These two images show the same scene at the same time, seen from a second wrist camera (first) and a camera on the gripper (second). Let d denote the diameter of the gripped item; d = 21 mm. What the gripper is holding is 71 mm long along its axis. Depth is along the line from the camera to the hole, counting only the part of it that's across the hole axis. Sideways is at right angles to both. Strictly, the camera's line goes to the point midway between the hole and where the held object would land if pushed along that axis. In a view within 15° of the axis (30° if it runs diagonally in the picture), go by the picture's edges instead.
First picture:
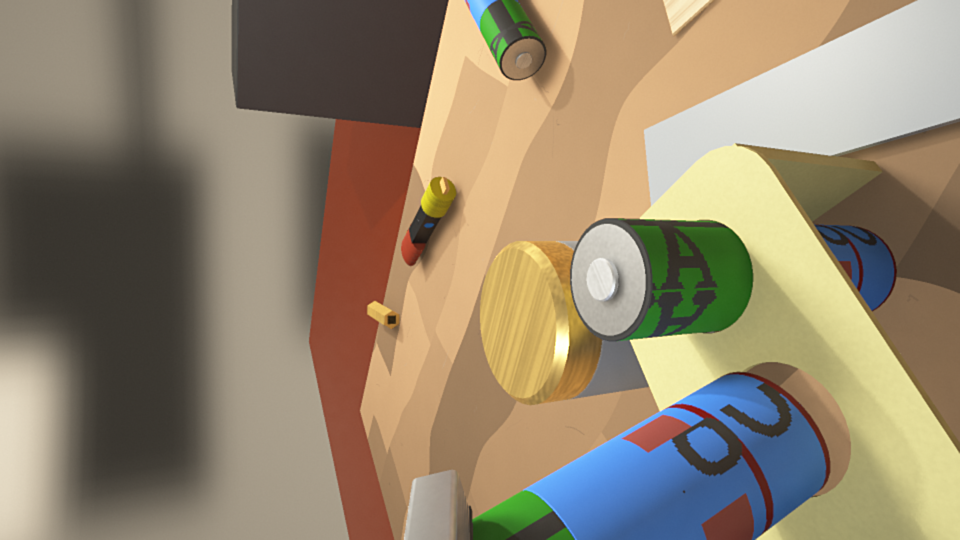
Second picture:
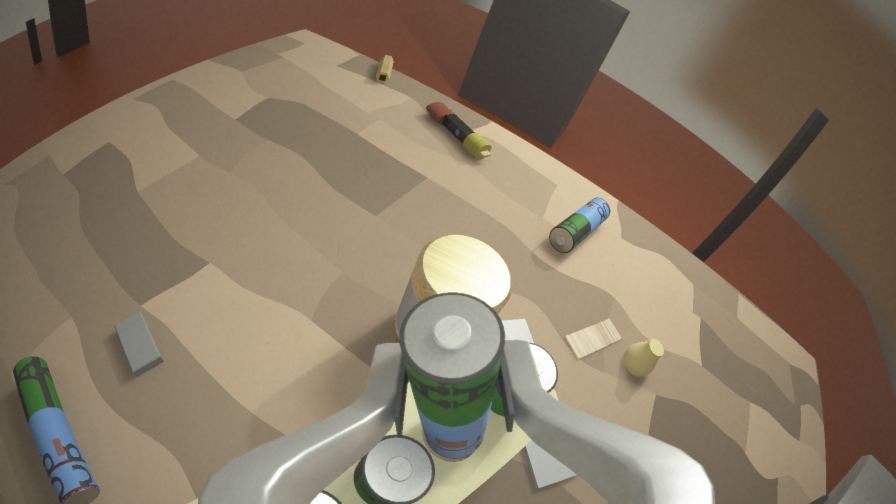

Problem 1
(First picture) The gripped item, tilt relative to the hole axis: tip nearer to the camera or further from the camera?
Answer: nearer
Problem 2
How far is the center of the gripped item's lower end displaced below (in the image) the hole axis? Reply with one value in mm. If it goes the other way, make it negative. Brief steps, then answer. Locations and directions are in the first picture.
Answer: Tip at (765, 431), hole at (780, 428)
Gap along the axis ≈ 3.8 mm
Pushed straight in, it lands at (780, 428)
Its miss has a component of 0.2 px toward the top of the picture
Scale that way ≈ 6.68 px/mm
Offset = 0.2 / 6.68 = 0.0 mm
So: 0.0
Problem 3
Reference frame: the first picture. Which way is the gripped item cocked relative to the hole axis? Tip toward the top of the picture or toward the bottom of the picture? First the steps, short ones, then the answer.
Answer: Tip at (765, 431)
30 mm back along its center line: (623, 525)
If it were straight, that would be at (622, 465)
The difference has a component of 60.4 px toward the bottom of the picture
At about 8.02 px/mm, that's 60.4 / 8.02 = 7.5 mm
Its back end leans asin(7.5 / 30) = 14° that way, so its tip points toward the top of the picture
So: up
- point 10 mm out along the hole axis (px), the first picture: (740, 437)
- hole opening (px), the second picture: (451, 433)
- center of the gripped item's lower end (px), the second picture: (454, 430)
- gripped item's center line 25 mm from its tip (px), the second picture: (454, 408)
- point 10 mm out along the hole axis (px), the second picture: (460, 426)
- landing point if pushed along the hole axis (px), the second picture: (451, 433)
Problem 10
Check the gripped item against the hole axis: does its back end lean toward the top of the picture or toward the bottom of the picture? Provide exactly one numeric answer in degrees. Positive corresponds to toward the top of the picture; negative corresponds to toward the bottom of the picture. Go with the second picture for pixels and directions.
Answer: 1
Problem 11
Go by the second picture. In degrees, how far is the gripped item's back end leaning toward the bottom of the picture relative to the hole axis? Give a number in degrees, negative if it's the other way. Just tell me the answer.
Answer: -1
